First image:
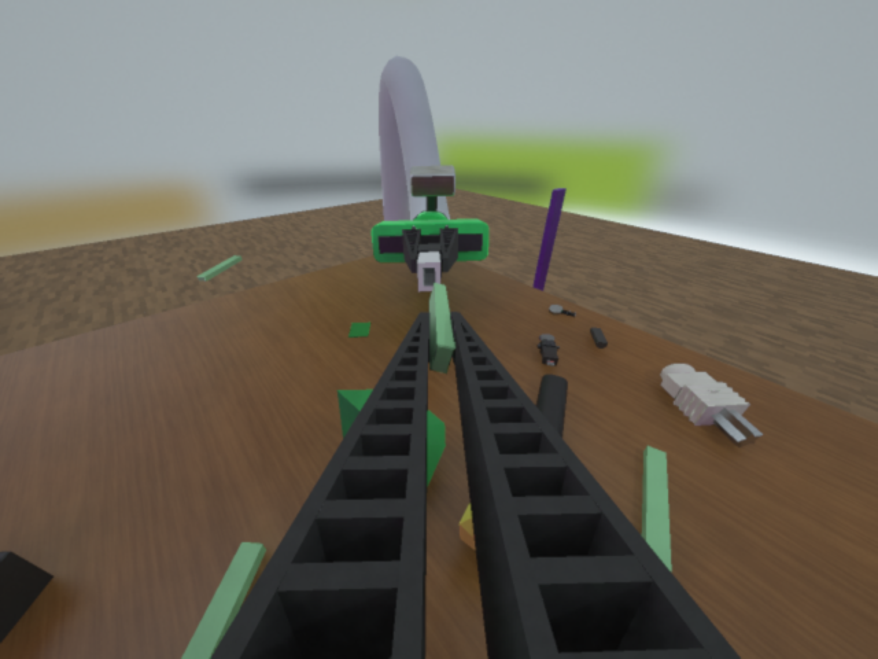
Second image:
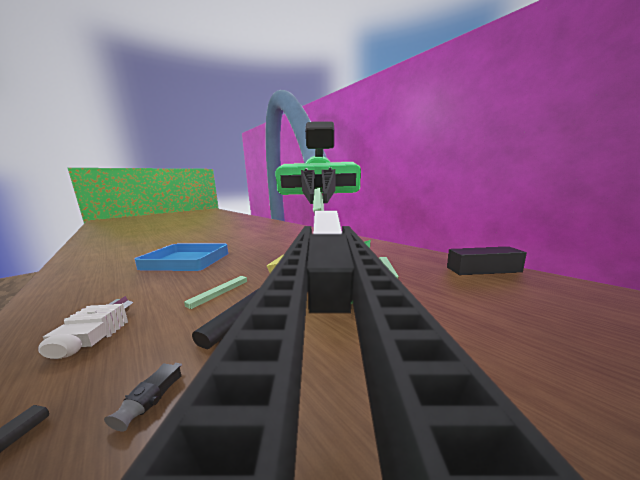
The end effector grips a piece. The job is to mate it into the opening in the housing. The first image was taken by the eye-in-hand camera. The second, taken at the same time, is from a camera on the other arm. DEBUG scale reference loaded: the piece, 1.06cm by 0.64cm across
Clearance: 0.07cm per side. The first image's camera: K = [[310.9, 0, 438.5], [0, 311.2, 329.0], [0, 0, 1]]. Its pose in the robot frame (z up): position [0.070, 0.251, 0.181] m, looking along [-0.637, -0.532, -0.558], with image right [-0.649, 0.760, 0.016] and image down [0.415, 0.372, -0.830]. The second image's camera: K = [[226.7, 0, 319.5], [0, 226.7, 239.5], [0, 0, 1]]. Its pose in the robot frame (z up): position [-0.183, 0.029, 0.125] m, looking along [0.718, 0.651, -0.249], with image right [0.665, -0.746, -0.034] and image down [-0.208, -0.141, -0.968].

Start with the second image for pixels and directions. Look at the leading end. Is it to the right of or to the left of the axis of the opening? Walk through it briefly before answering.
Leading end at (318, 215), opening at (325, 224)
Gap along the axis ≈ 27.1 mm
Pushed straight in, it lands at (318, 227)
Its miss has a component of 7.1 px to the left
Scale that way ≈ 1.47 px/mm
Offset = 7.1 / 1.47 = 4.8 mm
Final answer: Left
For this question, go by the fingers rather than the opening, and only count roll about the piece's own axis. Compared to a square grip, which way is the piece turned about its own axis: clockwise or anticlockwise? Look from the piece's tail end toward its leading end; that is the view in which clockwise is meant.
Clockwise
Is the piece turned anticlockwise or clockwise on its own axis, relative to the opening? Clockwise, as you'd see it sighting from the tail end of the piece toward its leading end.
Clockwise
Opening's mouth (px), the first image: (429, 277)
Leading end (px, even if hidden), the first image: (437, 292)
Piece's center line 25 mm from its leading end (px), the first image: (438, 307)
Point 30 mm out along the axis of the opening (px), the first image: (428, 289)
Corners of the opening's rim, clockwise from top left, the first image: (422, 267), (435, 267), (435, 286), (423, 286)
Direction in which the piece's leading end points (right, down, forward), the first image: [-0.03, -0.41, 0.91]
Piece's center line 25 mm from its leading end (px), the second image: (318, 206)
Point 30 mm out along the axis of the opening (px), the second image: (324, 210)
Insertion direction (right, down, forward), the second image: [0.00, 0.43, -0.90]
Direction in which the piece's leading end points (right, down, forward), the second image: [0.01, 0.41, -0.91]
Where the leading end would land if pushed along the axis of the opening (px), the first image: (436, 280)
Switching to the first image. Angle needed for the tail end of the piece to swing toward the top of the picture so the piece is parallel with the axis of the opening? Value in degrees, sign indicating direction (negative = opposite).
+1
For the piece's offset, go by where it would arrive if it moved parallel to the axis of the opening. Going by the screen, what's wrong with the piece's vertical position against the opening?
It's low
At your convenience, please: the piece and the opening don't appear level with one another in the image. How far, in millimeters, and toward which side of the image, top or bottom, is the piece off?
Toward the bottom, 2.4 mm
